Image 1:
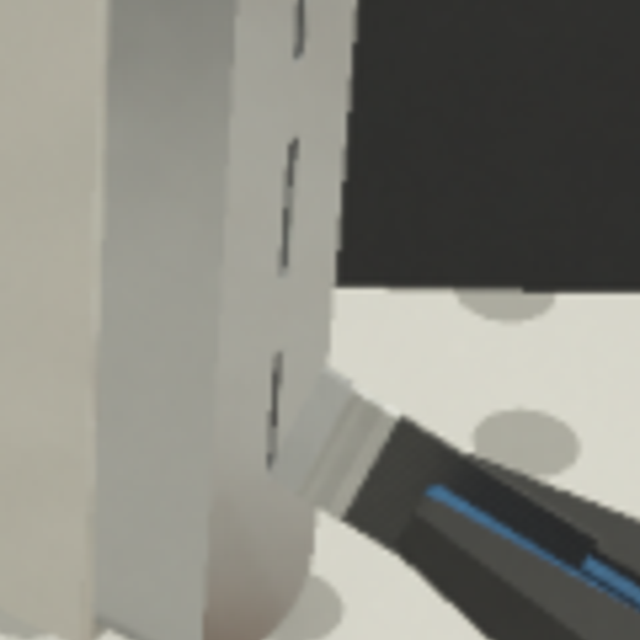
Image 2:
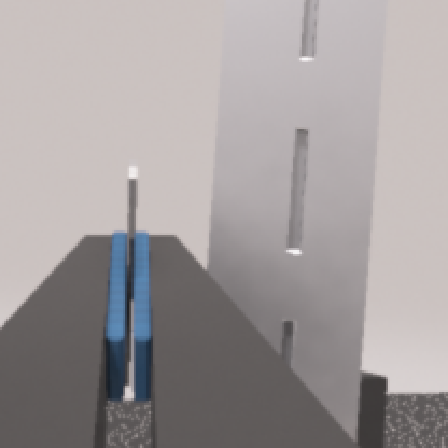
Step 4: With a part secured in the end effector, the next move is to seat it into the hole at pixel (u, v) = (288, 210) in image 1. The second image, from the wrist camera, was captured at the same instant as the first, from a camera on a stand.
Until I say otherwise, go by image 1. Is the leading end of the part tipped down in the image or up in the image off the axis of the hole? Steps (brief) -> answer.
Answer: Leading end at (295, 420)
10 mm back along its center line: (370, 467)
If it were straight, that would be at (370, 455)
The difference has a component of 12.1 px down in the image
At about 8.88 px/mm, that's 12.1 / 8.88 = 1.4 mm
Its back end leans asin(1.4 / 10) = 8° that way, so its leading end points up in the image
So: Up
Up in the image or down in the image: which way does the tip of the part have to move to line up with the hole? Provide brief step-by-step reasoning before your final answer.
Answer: Leading end at (295, 420), hole at (288, 210)
Gap along the axis ≈ 17.5 mm
Pushed straight in, it lands at (167, 361)
Its miss has a component of 187.4 px down in the image
Scale that way ≈ 8.52 px/mm
Offset = 187.4 / 8.52 = 22.0 mm
So: Up
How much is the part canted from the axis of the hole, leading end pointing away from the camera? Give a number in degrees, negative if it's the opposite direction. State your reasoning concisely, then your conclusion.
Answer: If it were straight, the part would be seen about 67° from end-on
It's seen about 86° from end-on
Its back end leans 86 - 67 = 19° away from the camera, so its leading end points toward the camera
So: -19
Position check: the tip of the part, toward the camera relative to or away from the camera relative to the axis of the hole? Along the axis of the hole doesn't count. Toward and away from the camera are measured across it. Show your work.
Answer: Leading end at (295, 420), hole at (288, 210)
Gap along the axis ≈ 17.5 mm
Pushed straight in, it lands at (167, 361)
Its miss has a component of 49.0 px toward the camera
Scale that way ≈ 3.57 px/mm
Offset = 49.0 / 3.57 = 13.7 mm
So: Toward
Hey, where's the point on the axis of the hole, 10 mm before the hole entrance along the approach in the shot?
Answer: (360, 241)
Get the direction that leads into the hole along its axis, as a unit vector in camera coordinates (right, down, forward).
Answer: [-0.79, -0.36, 0.50]
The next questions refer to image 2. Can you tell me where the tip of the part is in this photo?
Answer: (131, 221)
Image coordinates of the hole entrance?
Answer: (298, 190)
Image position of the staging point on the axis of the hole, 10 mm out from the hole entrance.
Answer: (299, 187)
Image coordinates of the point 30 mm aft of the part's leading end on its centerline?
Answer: (129, 296)
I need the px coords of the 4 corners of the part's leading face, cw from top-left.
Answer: (129, 159), (137, 159), (133, 281), (125, 281)
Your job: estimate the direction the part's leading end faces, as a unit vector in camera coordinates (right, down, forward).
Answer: [0.00, -0.34, 0.94]
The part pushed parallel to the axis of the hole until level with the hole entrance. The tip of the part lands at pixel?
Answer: (145, 222)
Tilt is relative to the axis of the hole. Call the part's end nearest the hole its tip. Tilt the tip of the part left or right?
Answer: Right
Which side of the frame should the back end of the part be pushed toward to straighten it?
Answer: Left
